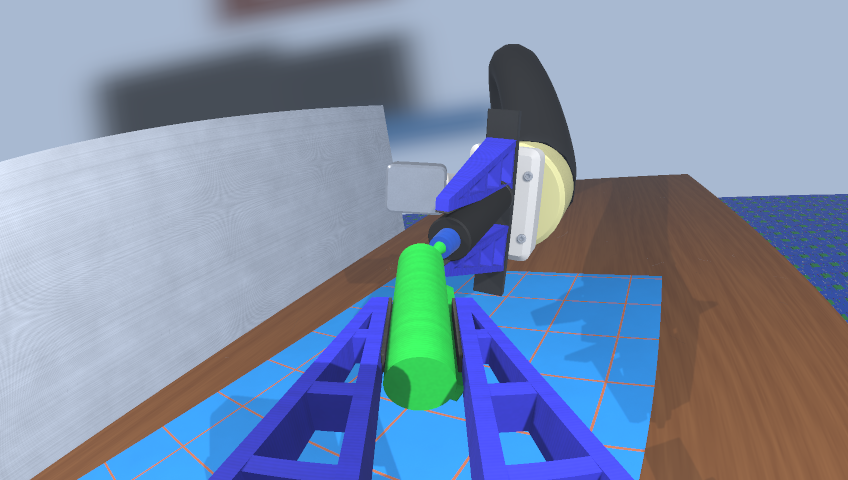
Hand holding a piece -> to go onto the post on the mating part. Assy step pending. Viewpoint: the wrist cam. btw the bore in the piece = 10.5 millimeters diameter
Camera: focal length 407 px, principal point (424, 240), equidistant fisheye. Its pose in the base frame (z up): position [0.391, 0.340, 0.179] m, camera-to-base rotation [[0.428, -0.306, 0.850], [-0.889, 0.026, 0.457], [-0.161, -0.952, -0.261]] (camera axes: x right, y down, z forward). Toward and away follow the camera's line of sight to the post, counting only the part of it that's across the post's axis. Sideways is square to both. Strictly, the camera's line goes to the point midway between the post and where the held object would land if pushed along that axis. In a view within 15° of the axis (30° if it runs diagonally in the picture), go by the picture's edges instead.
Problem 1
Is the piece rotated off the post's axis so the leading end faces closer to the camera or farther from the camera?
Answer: farther
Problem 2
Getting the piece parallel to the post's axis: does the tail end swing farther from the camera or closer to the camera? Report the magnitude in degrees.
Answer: farther, 18°
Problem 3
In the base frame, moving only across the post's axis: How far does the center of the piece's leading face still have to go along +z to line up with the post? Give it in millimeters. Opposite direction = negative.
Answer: 0
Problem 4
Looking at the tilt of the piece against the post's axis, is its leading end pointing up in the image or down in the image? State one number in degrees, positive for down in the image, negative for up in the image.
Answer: -18
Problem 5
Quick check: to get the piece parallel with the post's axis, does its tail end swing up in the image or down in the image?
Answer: up
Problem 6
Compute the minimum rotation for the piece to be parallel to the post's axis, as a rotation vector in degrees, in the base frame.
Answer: [1, 5, -25]
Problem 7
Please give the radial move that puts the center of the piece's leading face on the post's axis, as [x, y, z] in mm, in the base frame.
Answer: [0.0, 0.1, -0.3]
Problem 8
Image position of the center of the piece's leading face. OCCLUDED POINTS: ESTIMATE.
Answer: (420, 264)
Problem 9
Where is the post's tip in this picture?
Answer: (433, 253)
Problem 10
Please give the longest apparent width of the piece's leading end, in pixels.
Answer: 45 px
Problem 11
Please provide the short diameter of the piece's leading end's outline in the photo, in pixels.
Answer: 41 px
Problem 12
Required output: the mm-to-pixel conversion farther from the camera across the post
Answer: 2.5
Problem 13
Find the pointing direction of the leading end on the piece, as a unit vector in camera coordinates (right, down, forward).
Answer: [0.00, -0.37, 0.93]
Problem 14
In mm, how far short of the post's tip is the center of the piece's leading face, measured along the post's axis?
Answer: 10 mm
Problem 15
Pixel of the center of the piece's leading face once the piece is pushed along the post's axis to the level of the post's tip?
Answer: (433, 252)
